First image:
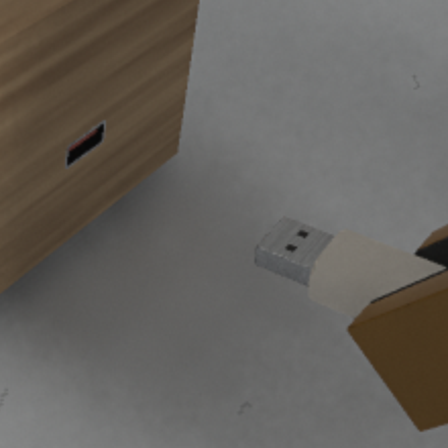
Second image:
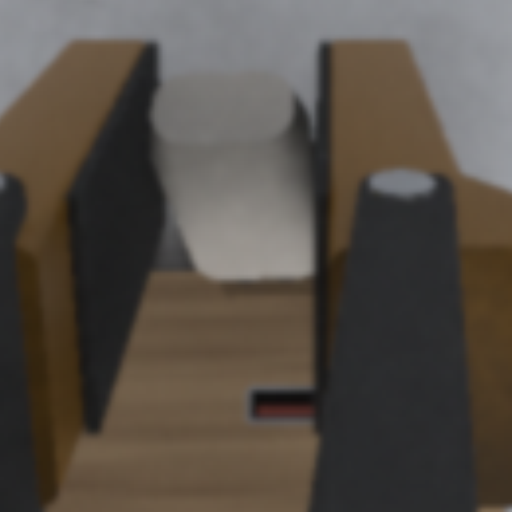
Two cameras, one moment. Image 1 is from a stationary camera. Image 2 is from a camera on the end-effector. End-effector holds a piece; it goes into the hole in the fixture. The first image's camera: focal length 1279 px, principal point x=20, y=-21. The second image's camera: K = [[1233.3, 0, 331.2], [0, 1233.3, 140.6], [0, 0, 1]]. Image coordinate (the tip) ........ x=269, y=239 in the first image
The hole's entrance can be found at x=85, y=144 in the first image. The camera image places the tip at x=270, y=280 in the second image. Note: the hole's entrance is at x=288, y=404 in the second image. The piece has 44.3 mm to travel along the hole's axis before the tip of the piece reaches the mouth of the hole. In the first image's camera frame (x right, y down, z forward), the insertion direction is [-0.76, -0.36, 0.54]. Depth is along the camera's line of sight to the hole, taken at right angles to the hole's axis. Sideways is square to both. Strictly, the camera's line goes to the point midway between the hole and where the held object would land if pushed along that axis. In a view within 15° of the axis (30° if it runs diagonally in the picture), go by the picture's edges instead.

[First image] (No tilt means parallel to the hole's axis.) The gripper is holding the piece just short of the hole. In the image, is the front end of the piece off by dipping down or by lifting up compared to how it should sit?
down
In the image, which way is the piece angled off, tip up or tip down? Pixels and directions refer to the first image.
Tip down
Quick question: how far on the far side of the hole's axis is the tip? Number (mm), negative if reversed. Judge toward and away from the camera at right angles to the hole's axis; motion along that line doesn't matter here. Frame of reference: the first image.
+0.8
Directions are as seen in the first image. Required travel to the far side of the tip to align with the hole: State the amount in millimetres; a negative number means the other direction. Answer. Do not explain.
-0.8
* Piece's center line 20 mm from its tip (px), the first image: x=366, y=279
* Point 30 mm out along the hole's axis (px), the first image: x=204, y=208
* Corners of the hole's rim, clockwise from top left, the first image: x=68, y=147, x=104, y=122, x=102, y=140, x=66, y=166
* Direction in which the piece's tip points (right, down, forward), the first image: [-0.80, -0.26, 0.54]
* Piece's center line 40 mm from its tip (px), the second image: x=230, y=136
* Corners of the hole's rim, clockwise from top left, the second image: x=249, y=390, x=326, y=389, x=326, y=418, x=249, y=419
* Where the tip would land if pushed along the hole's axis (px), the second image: x=281, y=404
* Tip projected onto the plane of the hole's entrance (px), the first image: x=88, y=142
